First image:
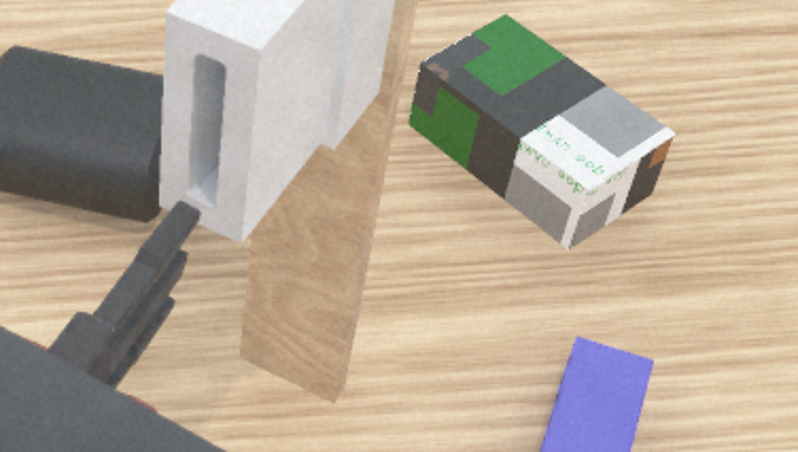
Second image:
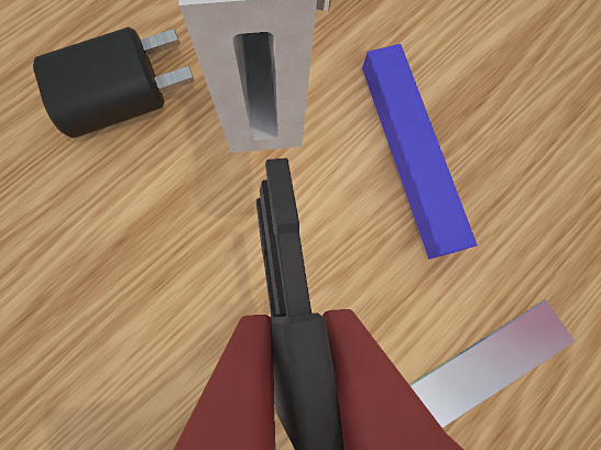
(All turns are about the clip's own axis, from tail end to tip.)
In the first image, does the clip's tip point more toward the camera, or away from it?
Away
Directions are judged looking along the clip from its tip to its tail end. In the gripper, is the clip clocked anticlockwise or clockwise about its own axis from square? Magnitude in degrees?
Anticlockwise, 9 degrees
